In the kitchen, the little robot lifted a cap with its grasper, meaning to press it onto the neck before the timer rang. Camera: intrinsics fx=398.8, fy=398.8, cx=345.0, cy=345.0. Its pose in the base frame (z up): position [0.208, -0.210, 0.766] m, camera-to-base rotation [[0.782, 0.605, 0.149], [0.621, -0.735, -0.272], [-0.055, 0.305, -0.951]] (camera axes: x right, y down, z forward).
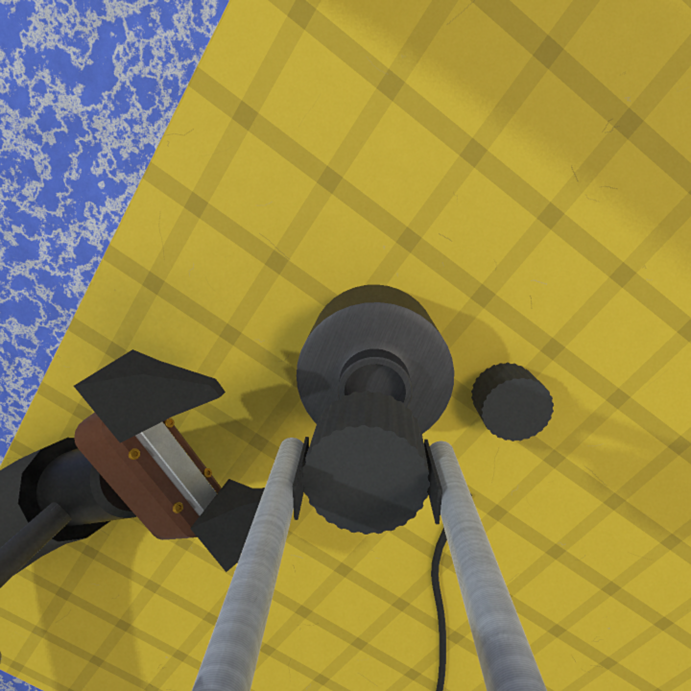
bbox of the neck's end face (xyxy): [339, 358, 411, 424]

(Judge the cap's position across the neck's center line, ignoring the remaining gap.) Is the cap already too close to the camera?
No

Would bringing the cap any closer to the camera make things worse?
No
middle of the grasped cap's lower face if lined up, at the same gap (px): (376, 435)

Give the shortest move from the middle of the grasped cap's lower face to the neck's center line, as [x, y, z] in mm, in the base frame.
[1.0, 3.9, 0.0]

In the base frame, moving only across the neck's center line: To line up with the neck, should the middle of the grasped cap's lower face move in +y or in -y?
+y

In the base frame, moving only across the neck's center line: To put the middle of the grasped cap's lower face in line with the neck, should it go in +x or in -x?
+x

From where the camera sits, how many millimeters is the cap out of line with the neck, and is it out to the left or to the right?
3 mm, to the left

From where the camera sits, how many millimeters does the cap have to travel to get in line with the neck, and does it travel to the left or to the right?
3 mm, to the right
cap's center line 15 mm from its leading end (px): (366, 462)
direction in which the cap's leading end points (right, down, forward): [0.09, -0.30, 0.95]
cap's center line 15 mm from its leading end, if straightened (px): (367, 462)

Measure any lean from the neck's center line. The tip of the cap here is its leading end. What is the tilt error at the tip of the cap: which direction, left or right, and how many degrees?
Right, 2°

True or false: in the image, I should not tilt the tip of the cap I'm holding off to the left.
False
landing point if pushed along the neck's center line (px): (368, 397)

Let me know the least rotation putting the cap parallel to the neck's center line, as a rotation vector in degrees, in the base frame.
[-1, 2, 0]
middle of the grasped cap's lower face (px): (367, 440)
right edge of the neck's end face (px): (411, 392)
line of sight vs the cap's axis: 31°
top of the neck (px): (374, 392)

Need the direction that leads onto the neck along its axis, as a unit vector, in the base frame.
[0.00, 0.00, -1.00]
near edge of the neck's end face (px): (374, 358)
